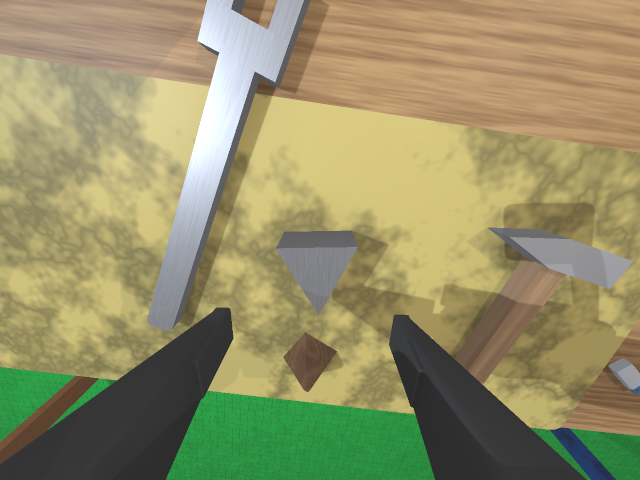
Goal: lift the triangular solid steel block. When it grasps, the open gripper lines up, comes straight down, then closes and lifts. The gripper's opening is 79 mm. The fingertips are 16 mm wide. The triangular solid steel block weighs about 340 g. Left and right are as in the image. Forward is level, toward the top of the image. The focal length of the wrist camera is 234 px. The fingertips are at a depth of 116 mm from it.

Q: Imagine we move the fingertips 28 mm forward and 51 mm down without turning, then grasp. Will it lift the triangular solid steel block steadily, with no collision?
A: Yes

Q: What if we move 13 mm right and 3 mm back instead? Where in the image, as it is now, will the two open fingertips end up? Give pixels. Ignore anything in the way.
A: (259, 329) and (416, 335)

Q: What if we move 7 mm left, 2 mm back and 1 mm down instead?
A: (220, 326) and (376, 332)

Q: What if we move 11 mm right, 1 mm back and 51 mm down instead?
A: (274, 276) and (386, 281)

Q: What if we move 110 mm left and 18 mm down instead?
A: (54, 300) and (190, 306)
